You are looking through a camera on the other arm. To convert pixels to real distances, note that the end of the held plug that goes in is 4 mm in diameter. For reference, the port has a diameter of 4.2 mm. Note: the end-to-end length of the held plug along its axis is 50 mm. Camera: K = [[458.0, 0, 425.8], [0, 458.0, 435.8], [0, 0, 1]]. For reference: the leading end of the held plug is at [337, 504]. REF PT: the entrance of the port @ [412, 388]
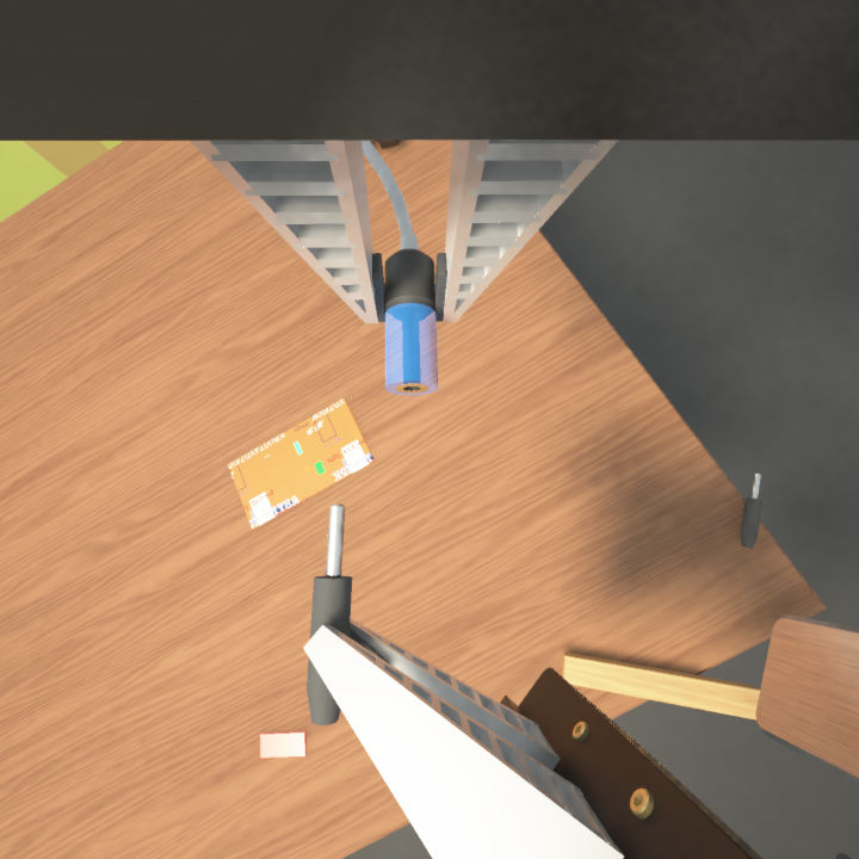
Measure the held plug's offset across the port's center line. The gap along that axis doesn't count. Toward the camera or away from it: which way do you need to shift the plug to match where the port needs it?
Toward
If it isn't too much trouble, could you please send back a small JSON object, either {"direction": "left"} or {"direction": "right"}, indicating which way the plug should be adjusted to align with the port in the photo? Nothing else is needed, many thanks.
{"direction": "right"}
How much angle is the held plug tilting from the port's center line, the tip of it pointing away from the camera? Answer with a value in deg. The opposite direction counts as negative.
2
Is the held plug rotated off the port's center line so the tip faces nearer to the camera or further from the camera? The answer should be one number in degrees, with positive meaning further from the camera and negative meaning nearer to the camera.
2
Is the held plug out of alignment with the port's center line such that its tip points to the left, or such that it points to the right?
Right
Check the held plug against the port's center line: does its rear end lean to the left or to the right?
Left
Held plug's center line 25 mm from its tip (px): [331, 606]
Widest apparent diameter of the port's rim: 17 px
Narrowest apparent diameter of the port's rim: 5 px
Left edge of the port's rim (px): [403, 388]
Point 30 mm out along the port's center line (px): [414, 514]
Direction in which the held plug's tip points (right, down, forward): [0.02, -0.98, 0.22]
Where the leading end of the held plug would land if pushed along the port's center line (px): [338, 403]
